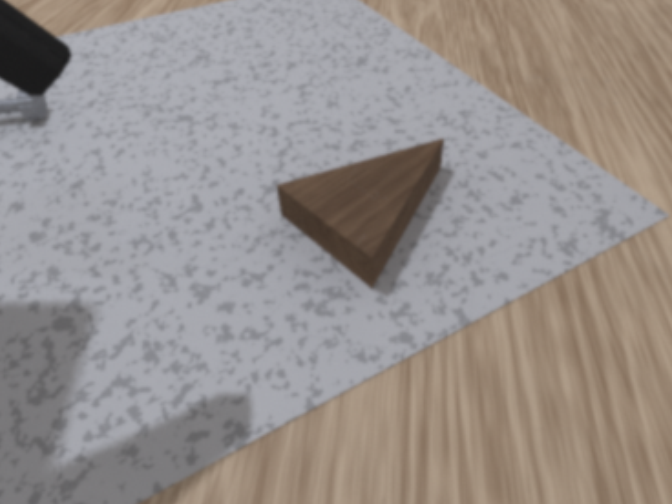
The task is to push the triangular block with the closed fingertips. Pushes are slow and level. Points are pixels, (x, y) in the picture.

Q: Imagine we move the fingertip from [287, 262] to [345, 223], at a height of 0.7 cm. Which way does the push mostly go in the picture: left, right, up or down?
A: right

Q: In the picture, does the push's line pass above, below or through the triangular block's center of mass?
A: Through it

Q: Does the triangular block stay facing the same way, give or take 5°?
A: Yes.
